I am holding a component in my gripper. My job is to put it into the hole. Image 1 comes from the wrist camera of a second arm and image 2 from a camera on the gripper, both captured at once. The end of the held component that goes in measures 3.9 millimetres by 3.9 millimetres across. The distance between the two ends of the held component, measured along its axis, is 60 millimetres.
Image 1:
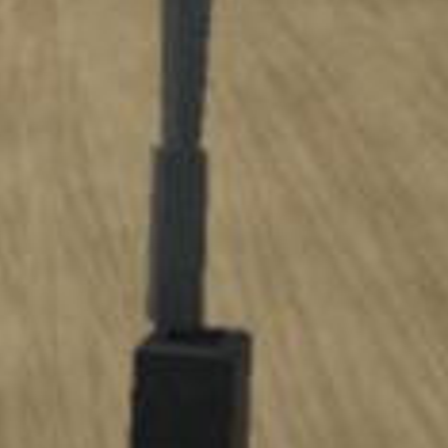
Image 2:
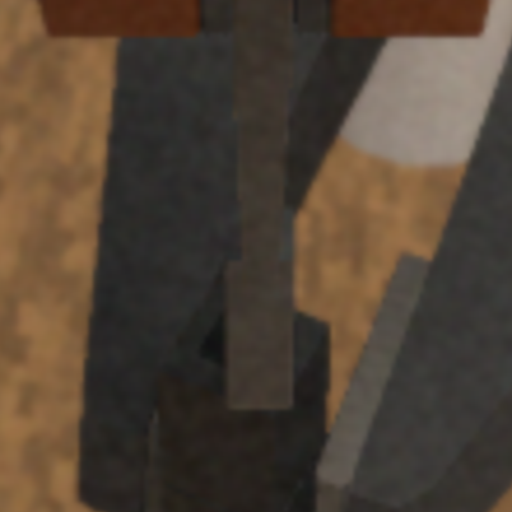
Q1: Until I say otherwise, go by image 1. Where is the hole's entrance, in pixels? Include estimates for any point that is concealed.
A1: (194, 335)

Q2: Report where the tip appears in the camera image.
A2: (174, 323)

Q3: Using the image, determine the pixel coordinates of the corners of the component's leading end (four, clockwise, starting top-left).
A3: (144, 317), (191, 316), (204, 328), (155, 330)

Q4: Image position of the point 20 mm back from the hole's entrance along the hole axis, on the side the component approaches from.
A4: (205, 70)

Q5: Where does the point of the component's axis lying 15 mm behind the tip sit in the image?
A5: (181, 127)

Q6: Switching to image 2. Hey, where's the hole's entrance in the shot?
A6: (244, 341)

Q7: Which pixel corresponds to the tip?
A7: (258, 383)

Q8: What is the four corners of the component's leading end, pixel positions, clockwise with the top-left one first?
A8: (226, 356), (291, 356), (292, 410), (225, 409)

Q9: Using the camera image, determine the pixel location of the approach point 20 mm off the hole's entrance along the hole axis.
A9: (244, 108)

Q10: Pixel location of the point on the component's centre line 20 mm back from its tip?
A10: (261, 150)

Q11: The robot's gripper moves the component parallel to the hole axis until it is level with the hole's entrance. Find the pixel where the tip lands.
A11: (258, 384)

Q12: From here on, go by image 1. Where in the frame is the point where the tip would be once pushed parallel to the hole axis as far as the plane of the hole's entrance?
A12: (174, 325)

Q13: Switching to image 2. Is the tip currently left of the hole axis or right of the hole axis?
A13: Right

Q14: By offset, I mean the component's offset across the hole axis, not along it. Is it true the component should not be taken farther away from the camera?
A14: No

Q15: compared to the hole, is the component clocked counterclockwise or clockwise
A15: counterclockwise

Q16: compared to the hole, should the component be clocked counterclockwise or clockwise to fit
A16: clockwise

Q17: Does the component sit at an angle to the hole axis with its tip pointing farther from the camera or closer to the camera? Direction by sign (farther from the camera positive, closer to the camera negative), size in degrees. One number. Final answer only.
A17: 0.3

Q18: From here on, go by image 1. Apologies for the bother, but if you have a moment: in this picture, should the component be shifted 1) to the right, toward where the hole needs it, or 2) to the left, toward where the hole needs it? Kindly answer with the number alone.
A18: 1

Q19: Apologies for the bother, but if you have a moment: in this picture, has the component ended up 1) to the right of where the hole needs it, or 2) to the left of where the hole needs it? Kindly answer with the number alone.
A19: 2
